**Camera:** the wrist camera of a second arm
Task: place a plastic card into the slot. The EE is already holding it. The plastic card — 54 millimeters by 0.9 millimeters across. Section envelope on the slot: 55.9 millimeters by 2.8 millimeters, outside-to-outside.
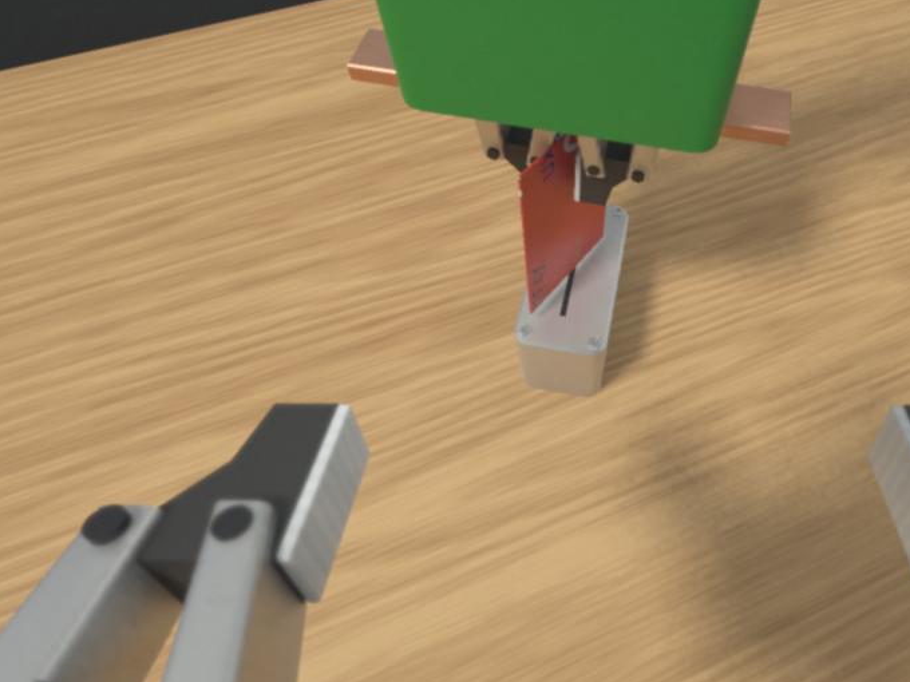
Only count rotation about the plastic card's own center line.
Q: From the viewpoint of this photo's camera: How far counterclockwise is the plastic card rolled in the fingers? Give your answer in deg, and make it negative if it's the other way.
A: -26.5
